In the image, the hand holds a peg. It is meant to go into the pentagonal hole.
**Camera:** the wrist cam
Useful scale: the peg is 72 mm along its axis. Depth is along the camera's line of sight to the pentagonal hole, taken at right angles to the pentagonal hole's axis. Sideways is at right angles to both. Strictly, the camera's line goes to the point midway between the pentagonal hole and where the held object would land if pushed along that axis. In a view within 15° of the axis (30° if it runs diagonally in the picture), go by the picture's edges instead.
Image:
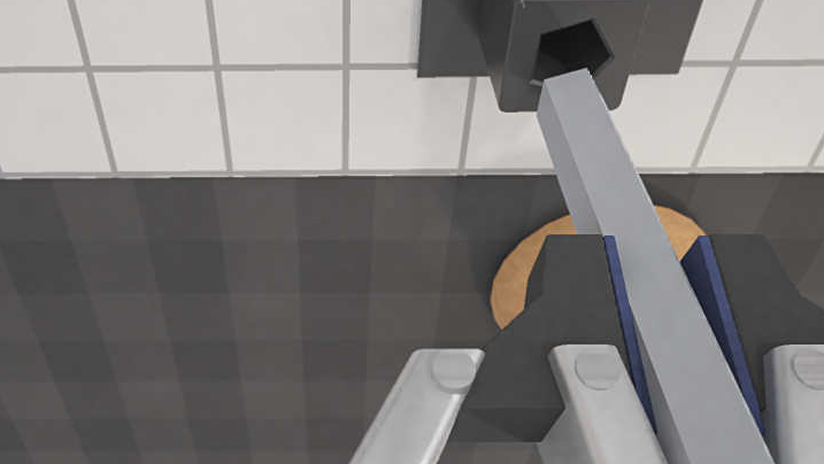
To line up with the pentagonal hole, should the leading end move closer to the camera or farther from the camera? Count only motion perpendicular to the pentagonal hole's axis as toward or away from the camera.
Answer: closer
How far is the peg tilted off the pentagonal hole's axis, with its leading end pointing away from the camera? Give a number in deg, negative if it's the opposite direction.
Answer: 0
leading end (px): (568, 98)
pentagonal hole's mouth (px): (570, 58)
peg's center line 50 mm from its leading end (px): (660, 323)
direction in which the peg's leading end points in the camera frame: [0.00, -0.71, 0.70]
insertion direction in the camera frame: [0.00, -0.71, 0.70]
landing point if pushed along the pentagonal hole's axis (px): (562, 85)
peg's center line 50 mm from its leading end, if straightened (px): (660, 323)
